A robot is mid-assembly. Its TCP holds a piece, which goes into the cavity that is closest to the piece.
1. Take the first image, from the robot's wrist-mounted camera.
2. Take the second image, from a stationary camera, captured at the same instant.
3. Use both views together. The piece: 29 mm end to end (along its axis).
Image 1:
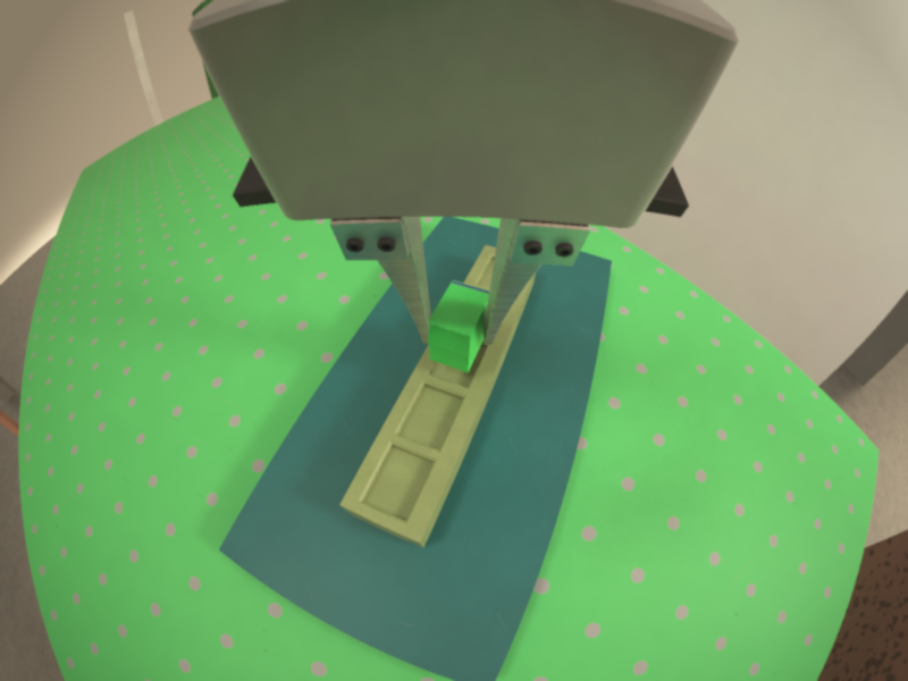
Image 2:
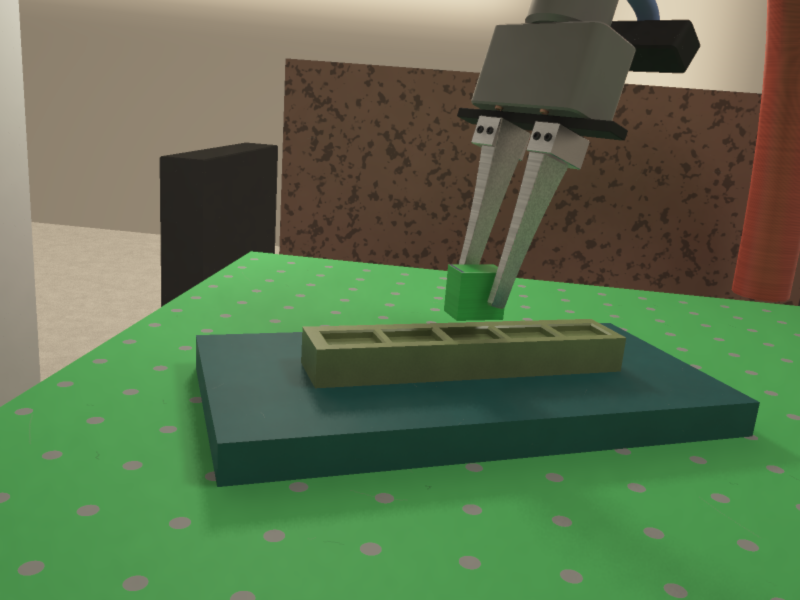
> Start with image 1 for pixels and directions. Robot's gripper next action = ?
It's lined up and straight, so push it straight in.

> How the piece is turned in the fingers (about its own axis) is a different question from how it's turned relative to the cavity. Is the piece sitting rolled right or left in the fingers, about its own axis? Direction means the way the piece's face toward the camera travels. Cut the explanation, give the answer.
left
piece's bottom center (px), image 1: (459, 344)
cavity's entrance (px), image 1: (459, 357)
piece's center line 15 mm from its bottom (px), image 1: (460, 325)
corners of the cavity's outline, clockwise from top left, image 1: (451, 330), (487, 342), (467, 386), (428, 373)
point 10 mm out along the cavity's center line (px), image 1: (459, 345)
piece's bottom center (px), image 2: (473, 315)
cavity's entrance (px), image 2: (471, 332)
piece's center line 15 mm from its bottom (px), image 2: (475, 290)
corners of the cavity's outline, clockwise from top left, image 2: (441, 328), (487, 326), (503, 337), (454, 339)
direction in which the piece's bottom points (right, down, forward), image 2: [-0.08, 0.96, 0.26]
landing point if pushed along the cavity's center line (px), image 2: (471, 332)
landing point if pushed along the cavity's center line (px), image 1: (459, 356)
